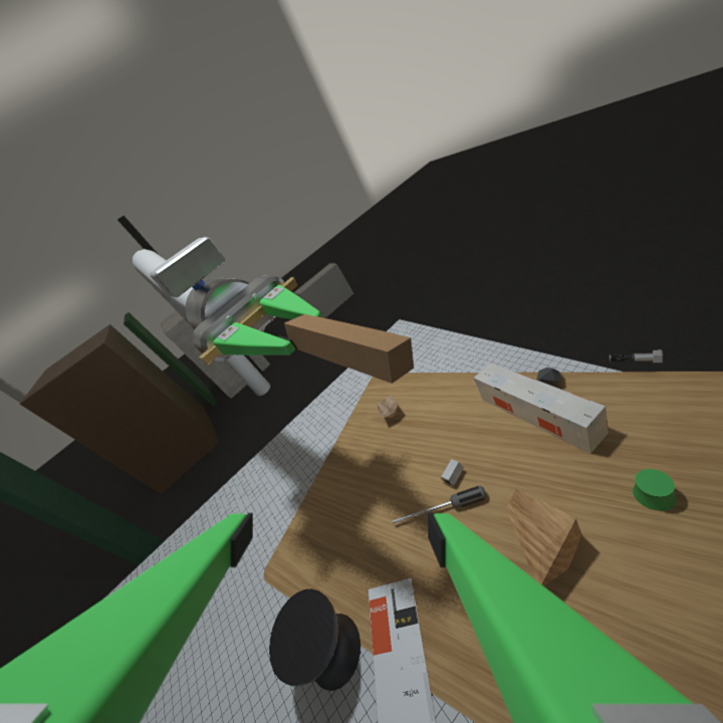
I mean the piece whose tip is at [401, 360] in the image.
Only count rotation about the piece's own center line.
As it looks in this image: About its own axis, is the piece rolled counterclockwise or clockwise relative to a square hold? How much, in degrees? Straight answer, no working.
Clockwise, 20 deg
